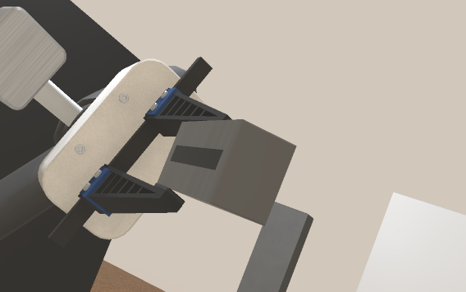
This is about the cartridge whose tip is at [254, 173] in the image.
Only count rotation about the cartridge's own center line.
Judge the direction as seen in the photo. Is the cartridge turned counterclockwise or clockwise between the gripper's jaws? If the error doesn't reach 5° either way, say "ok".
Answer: Counterclockwise

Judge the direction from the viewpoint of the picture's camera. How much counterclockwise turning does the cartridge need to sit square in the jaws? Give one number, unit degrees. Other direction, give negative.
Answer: -17

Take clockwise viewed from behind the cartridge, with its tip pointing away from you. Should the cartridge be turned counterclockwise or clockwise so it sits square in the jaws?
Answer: Counterclockwise

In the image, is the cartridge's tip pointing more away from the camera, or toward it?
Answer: Toward
